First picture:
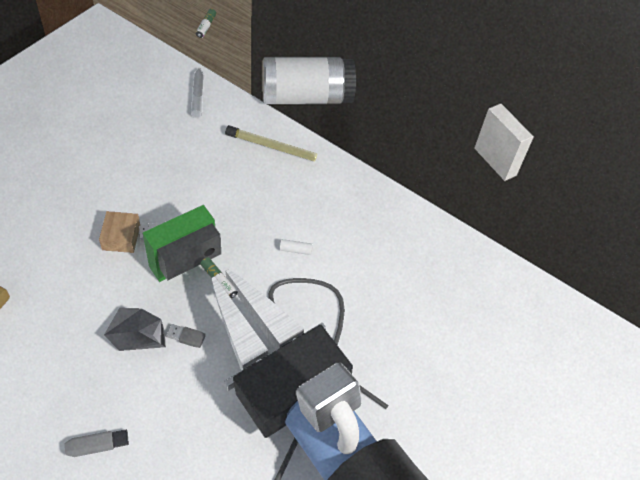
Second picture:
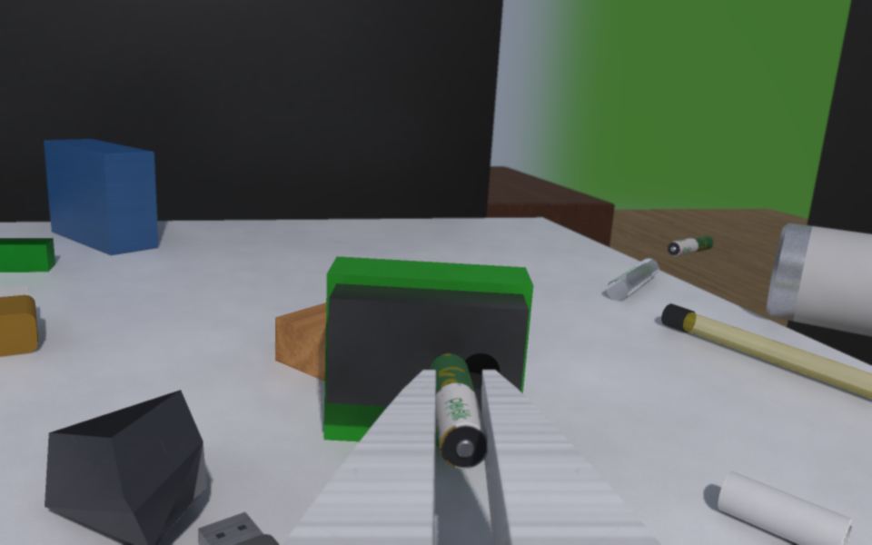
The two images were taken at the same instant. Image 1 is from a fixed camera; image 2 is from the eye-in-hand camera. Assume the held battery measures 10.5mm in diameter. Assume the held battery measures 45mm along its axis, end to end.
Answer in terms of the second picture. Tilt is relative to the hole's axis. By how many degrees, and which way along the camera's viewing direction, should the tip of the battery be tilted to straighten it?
3° toward the camera
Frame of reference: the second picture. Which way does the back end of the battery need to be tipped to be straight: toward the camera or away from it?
The back end needs to be tipped away from the camera.
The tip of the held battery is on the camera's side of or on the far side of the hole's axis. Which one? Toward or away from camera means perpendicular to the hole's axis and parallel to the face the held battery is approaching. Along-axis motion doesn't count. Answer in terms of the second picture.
camera's side
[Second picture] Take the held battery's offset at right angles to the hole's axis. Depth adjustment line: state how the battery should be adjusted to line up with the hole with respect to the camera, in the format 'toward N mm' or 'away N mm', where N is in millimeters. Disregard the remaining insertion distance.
away 4 mm
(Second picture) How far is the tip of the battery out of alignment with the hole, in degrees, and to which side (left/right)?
4 degrees, left
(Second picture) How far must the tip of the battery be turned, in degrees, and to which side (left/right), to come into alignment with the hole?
4 degrees, right
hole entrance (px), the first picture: [209, 252]
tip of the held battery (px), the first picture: [205, 261]
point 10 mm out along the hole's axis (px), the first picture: [215, 260]
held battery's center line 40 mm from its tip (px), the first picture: [230, 291]
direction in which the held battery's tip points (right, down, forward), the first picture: [-0.62, -0.64, 0.46]
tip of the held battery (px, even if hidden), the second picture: [448, 371]
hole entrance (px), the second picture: [480, 371]
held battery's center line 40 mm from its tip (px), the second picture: [463, 438]
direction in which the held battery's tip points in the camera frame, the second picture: [-0.07, -0.21, 0.98]
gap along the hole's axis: 9 mm
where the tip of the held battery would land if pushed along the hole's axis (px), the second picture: [448, 359]
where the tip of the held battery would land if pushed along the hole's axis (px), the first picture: [200, 254]
